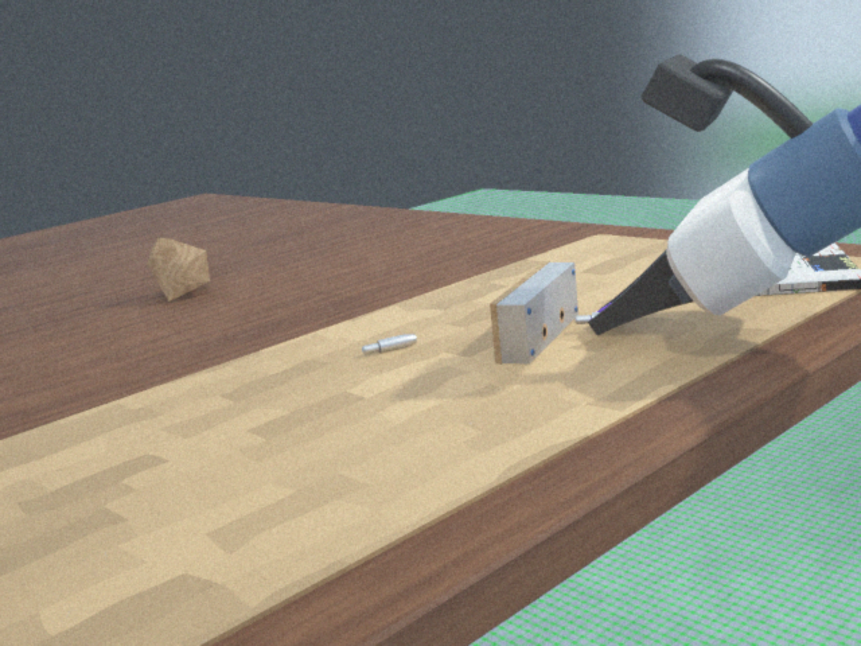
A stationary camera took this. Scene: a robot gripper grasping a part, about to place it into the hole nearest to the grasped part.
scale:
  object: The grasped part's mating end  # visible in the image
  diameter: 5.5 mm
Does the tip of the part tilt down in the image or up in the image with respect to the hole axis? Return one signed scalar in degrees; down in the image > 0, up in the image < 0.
4.7
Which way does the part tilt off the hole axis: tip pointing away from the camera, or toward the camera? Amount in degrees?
Unclear from this view: somewhere between 37.0 degrees toward and 2.0 degrees away. I'd look again from closer, or from another side.
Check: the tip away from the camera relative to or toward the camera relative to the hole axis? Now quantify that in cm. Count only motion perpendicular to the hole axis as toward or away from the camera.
Can't tell exactly from this view: somewhere between 0.4 cm toward and 0.8 cm away. I'd look again from closer, or from another side.
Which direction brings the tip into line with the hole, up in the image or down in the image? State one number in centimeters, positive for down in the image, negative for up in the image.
-0.3
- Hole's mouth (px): (561, 315)
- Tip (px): (575, 320)
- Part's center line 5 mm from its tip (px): (583, 319)
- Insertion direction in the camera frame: [-0.90, -0.02, 0.43]
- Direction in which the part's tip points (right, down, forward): [-0.98, 0.06, 0.20]
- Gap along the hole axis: 0.9 cm
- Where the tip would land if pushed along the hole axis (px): (561, 320)
